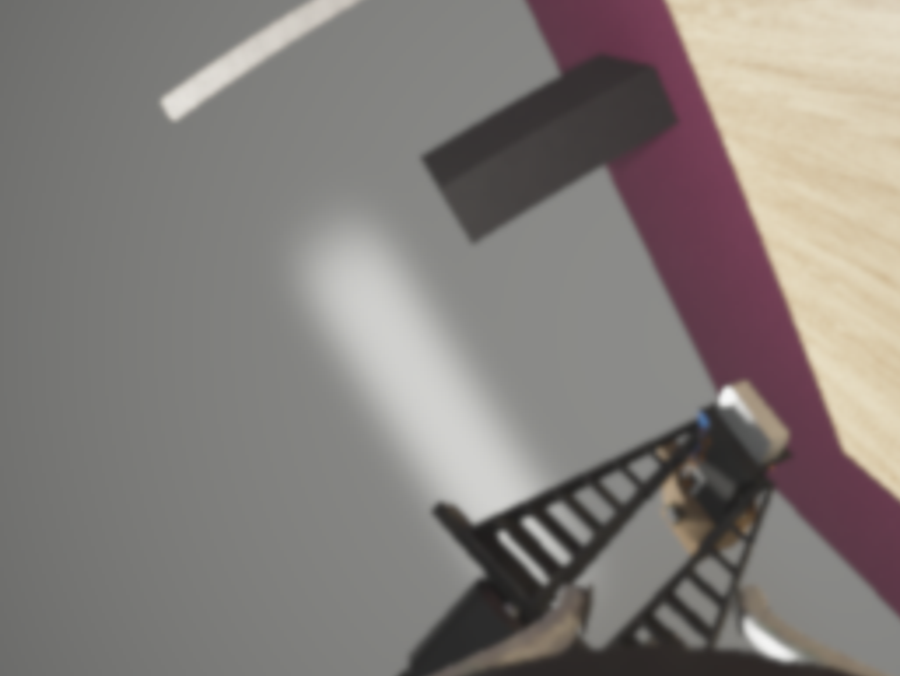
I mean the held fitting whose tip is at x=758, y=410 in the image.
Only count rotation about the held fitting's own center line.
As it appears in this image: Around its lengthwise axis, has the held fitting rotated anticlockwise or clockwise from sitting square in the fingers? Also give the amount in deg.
clockwise, 13 deg
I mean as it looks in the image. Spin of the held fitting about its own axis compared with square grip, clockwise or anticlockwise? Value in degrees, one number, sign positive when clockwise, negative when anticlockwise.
13
